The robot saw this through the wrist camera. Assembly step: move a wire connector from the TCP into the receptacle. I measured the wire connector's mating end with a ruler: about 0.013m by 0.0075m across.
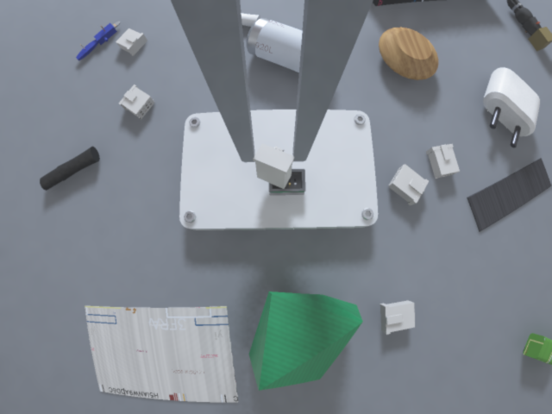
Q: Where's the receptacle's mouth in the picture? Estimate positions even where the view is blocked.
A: (287, 180)
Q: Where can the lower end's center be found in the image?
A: (274, 176)
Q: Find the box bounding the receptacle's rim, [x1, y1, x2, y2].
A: [272, 171, 302, 189]
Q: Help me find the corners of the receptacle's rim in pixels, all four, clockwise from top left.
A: (272, 171), (301, 171), (302, 188), (272, 189)
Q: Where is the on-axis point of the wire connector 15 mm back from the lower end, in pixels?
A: (273, 158)
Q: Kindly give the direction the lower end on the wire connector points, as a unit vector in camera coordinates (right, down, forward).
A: [0.00, 0.37, 0.93]
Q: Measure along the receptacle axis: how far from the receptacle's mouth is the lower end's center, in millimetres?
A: Unclear from nearly end-on: probably 0 to 6 mm. A look from the side would settle it.
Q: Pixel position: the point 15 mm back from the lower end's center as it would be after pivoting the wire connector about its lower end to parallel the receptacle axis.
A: (273, 167)
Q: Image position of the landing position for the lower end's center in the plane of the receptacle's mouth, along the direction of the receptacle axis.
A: (274, 177)
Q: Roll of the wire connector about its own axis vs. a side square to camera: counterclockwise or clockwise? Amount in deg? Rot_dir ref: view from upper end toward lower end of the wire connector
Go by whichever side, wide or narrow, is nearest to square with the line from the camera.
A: clockwise, 26°
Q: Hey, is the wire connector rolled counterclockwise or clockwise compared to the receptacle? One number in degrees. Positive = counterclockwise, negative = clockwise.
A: -26
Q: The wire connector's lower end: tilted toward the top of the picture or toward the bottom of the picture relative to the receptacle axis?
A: down
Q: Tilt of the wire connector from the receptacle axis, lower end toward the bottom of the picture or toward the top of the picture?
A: down
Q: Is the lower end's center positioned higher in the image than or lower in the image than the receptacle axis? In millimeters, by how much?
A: higher, 1 mm
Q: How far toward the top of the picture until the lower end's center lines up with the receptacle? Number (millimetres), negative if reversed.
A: -1
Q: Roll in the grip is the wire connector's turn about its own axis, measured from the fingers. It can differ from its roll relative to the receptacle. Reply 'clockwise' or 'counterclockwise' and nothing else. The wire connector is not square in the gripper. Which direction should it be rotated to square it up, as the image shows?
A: counterclockwise
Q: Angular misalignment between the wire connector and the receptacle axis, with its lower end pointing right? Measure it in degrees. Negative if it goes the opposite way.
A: -1
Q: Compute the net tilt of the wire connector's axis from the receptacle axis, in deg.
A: 14°
